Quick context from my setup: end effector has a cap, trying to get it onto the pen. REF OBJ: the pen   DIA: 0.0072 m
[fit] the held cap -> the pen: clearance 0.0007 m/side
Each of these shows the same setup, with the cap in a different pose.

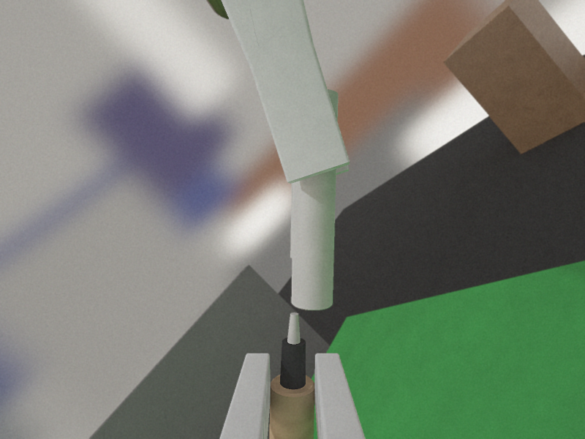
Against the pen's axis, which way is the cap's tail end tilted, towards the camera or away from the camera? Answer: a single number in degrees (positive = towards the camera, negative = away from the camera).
2
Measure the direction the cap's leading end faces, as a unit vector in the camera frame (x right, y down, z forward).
[-0.02, 1.00, 0.09]

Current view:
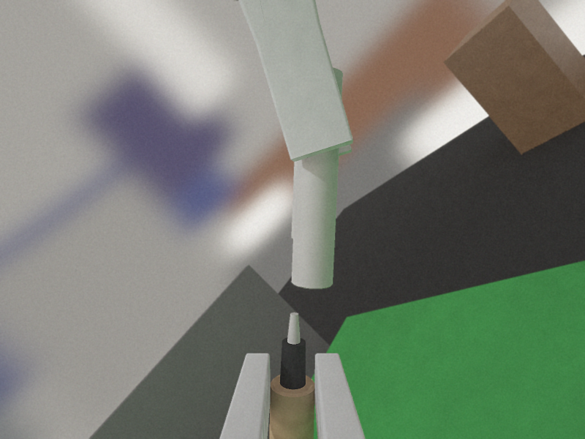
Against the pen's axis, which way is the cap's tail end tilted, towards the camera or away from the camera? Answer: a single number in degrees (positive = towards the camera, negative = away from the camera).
1
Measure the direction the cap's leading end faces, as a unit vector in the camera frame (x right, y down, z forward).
[-0.04, 1.00, 0.08]

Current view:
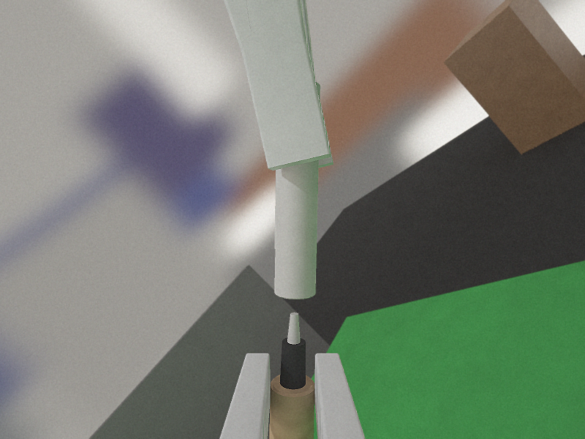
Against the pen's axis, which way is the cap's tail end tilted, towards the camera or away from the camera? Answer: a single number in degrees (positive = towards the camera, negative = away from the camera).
0
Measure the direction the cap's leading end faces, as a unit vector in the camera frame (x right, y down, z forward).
[-0.02, 1.00, 0.06]

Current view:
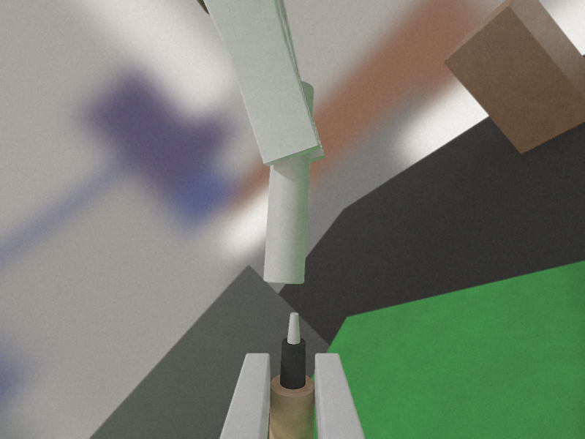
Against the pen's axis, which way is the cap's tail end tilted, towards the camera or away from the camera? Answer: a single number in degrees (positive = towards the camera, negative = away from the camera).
-9
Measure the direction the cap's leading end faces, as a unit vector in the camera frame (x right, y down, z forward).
[-0.06, 0.99, -0.10]

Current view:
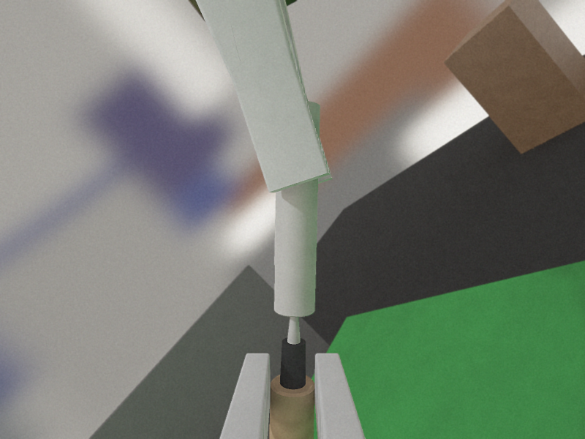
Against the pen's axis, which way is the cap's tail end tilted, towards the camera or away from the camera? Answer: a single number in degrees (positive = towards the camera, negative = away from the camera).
0
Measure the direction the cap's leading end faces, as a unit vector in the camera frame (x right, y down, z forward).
[-0.02, 1.00, 0.06]

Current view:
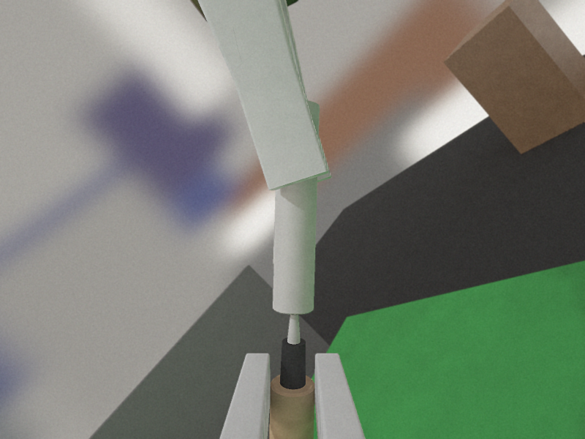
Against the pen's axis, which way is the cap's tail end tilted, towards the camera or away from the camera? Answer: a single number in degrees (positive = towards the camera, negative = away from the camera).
-3
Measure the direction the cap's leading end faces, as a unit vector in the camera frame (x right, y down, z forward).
[-0.03, 1.00, 0.01]

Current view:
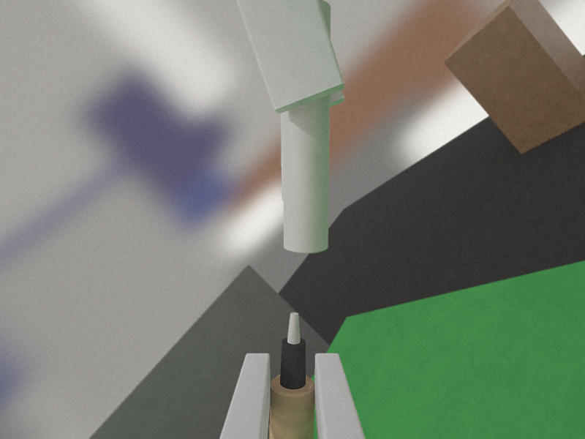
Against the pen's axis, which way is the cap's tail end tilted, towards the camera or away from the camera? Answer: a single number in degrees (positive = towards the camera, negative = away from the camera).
7
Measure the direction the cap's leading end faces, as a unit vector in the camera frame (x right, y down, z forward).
[0.01, 0.98, 0.18]

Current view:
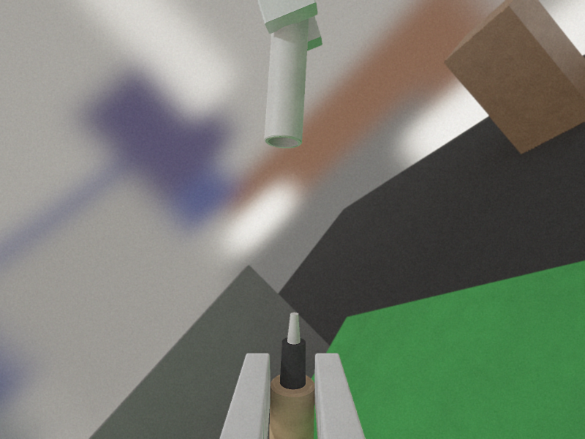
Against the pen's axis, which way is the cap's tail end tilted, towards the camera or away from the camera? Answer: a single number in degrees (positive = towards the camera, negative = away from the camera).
-9
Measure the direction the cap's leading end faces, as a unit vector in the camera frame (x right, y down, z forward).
[-0.06, 0.99, -0.11]
